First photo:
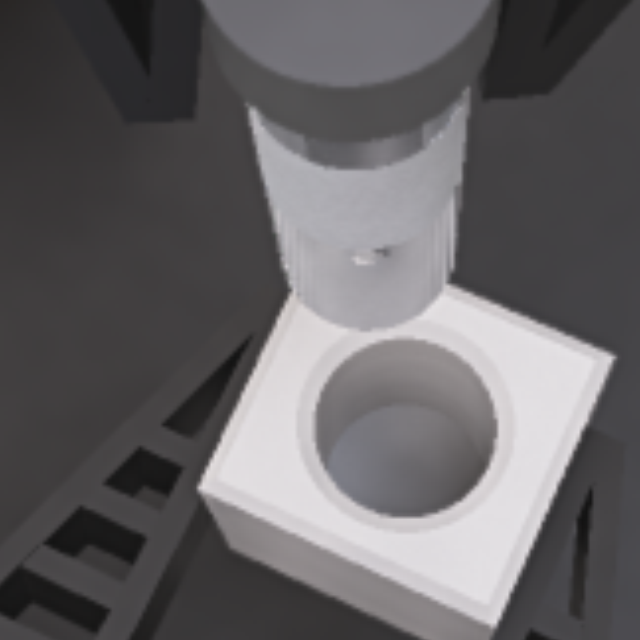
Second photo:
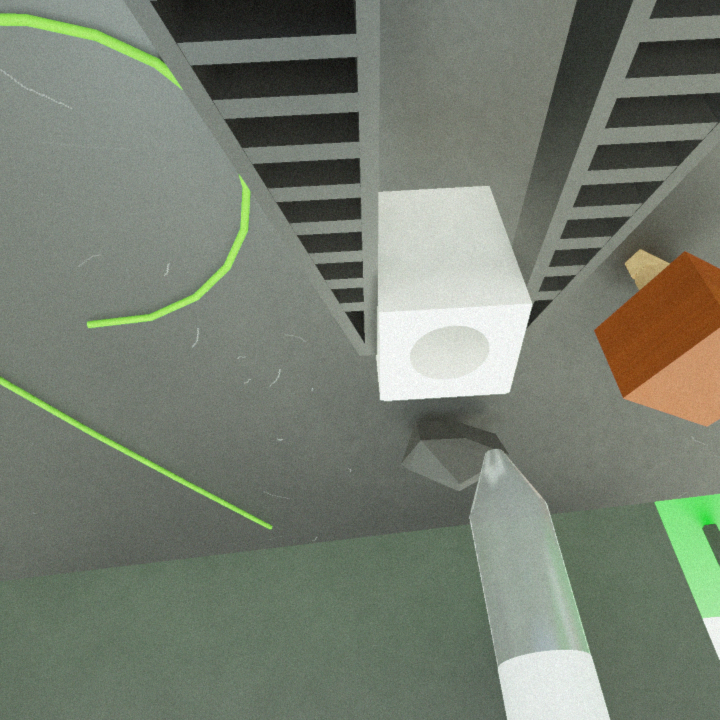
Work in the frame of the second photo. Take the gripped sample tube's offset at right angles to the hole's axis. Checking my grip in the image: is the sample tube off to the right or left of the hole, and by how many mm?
Right, 4.7 mm
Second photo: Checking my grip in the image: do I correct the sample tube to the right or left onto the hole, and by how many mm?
Left, 4.7 mm
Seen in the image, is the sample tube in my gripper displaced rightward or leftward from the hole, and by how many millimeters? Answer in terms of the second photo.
Rightward, 4.7 mm
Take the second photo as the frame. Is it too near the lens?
No
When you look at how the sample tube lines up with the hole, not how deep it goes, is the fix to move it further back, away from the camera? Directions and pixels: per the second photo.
No
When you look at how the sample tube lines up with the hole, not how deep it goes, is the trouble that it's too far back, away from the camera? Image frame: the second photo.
Yes
